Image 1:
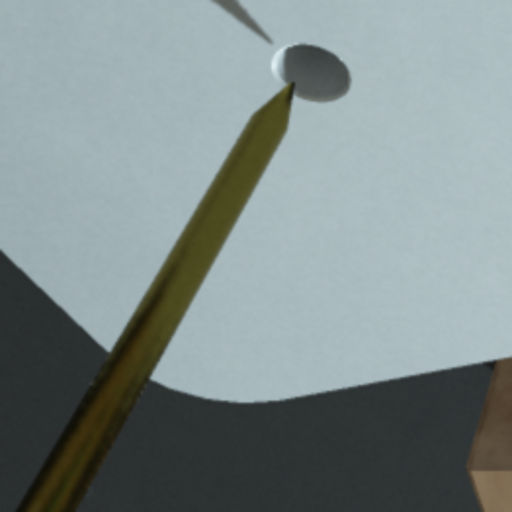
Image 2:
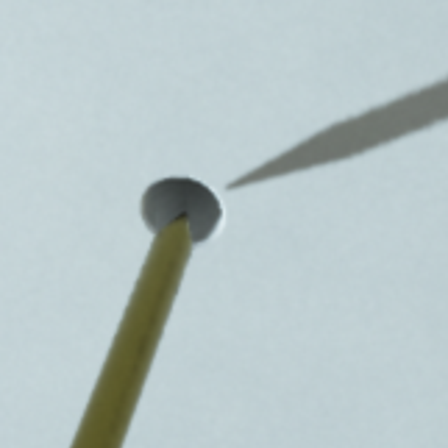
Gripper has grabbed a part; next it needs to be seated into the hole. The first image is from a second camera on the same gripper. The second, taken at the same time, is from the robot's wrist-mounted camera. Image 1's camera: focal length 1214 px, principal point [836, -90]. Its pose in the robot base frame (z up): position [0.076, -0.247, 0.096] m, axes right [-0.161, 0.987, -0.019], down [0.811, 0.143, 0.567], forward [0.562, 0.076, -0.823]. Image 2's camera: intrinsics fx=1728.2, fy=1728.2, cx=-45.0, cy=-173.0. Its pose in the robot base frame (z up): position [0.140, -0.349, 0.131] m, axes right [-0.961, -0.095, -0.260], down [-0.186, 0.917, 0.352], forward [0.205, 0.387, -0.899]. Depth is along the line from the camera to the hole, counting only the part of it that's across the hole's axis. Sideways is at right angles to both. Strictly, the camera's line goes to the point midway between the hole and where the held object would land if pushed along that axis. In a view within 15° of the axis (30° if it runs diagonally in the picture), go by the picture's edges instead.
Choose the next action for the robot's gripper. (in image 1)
Swing the part's rear end 4° nearer to the camera, pivoting on its leading end. Then slide it straight in.
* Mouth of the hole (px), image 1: [311, 73]
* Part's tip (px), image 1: [292, 83]
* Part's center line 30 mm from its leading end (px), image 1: [70, 468]
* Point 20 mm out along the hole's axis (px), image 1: [193, 287]
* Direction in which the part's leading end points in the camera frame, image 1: [0.06, -0.61, 0.79]
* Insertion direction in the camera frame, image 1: [0.02, -0.57, 0.82]
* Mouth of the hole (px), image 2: [182, 212]
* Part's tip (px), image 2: [184, 214]
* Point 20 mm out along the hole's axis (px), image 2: [135, 396]
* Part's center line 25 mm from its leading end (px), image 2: [98, 441]
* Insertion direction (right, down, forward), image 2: [0.26, -0.35, 0.90]
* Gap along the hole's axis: 2 mm
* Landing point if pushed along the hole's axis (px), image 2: [187, 202]
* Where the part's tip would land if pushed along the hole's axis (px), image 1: [299, 70]
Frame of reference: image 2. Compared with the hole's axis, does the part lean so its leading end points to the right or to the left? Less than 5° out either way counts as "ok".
ok
